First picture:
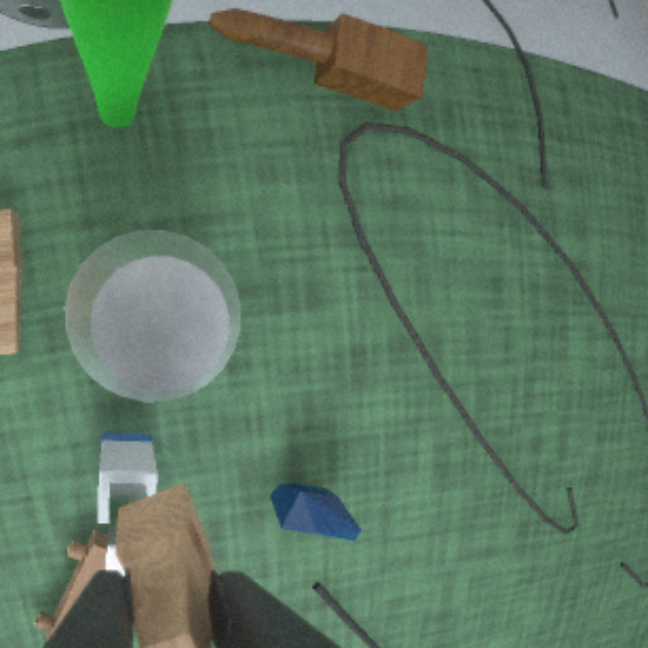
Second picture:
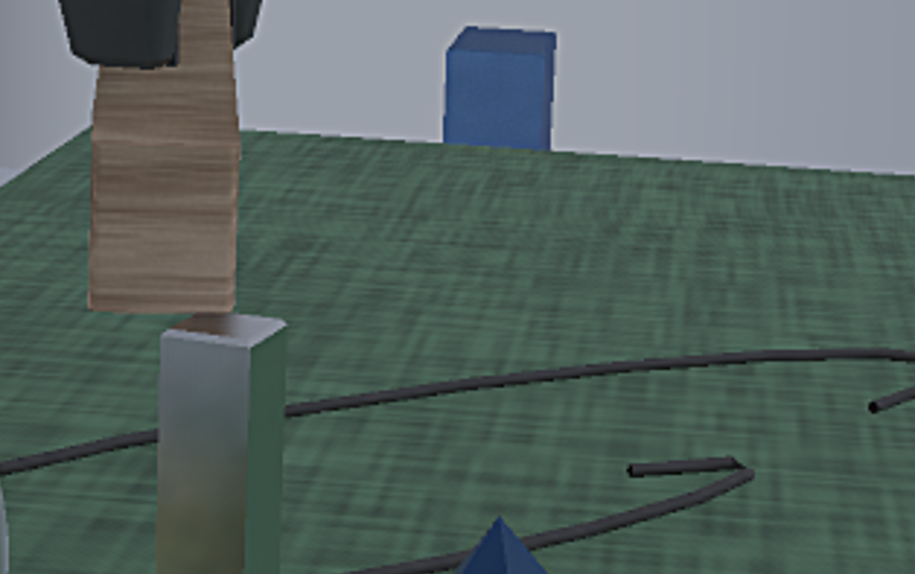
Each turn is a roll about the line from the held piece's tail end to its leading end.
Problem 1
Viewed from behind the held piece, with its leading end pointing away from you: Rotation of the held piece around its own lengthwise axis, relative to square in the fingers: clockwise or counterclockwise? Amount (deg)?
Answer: 26° counterclockwise

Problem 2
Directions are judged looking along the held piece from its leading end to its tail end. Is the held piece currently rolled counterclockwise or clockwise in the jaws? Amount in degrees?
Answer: 26° clockwise

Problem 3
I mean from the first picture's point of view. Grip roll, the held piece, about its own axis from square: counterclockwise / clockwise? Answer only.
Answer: Counterclockwise
